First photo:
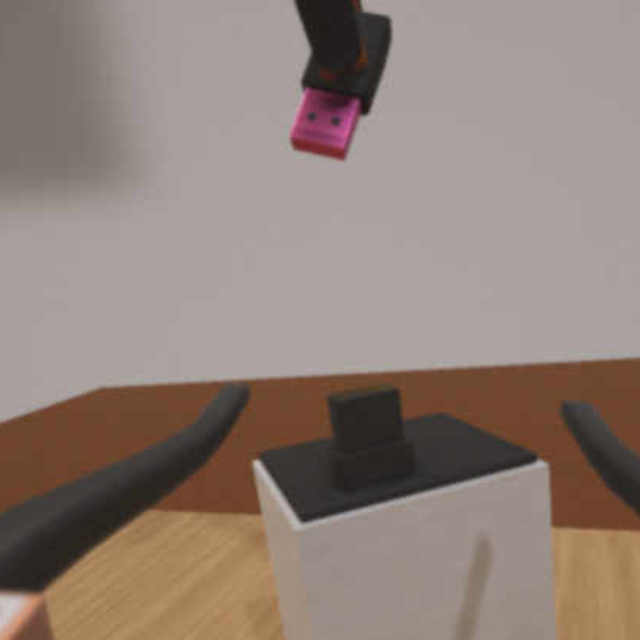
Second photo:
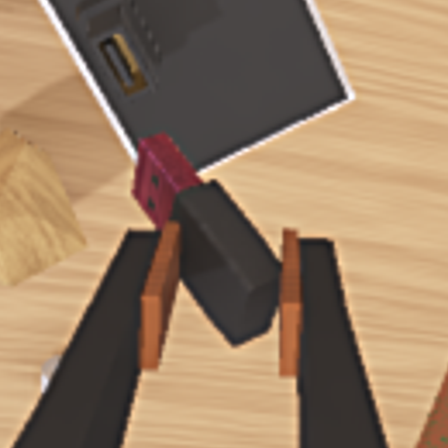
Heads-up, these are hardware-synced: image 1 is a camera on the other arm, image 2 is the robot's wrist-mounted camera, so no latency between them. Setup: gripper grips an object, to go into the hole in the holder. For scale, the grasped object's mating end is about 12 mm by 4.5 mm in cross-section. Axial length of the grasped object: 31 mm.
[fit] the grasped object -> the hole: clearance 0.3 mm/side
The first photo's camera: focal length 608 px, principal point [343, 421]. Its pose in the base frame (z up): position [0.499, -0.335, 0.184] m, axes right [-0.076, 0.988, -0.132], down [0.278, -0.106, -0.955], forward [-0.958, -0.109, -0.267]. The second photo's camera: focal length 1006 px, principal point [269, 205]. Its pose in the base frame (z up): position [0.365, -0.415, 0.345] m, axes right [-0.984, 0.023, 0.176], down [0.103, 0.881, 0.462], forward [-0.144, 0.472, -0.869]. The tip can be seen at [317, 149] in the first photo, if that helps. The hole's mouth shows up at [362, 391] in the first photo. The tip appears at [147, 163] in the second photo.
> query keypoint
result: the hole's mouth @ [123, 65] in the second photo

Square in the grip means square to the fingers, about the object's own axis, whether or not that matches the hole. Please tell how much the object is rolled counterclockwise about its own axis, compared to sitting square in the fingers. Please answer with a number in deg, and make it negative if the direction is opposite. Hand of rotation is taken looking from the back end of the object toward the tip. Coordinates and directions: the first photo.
-12
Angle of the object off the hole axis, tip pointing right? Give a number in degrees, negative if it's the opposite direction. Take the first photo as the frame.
-25
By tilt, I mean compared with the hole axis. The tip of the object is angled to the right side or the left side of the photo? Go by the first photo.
It is angled to the left side.
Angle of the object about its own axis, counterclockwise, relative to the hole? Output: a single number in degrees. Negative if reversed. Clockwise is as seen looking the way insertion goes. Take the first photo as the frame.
-28
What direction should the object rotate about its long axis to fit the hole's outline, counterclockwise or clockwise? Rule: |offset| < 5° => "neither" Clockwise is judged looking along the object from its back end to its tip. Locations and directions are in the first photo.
counterclockwise
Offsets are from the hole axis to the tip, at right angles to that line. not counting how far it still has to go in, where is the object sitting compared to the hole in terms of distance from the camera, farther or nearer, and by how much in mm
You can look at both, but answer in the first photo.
farther, 2 mm
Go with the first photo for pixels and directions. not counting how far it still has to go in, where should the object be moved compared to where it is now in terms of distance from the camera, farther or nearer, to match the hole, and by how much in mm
nearer, 2 mm
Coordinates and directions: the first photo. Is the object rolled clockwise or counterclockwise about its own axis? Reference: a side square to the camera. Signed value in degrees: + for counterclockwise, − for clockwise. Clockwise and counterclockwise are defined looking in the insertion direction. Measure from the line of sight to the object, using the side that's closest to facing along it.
-21
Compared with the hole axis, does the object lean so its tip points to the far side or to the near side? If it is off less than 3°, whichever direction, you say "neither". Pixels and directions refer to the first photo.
near side
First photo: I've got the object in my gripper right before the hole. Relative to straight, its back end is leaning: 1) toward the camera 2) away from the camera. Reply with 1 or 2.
2
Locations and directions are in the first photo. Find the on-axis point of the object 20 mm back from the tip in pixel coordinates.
[345, 67]
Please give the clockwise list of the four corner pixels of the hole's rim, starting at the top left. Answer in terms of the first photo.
[333, 394], [383, 384], [391, 387], [340, 398]
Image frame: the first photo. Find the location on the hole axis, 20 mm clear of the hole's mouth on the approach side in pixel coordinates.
[351, 304]
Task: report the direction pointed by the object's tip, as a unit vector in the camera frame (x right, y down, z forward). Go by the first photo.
[-0.31, 0.94, -0.13]
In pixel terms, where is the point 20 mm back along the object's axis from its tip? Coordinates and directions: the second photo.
[217, 255]
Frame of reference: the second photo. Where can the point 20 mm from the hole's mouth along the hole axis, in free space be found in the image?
[128, 102]
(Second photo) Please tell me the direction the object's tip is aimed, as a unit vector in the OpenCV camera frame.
[-0.56, -0.68, 0.48]
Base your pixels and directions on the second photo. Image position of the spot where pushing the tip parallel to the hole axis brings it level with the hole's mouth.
[128, 49]
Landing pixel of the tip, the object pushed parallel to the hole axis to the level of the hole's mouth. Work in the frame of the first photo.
[349, 391]
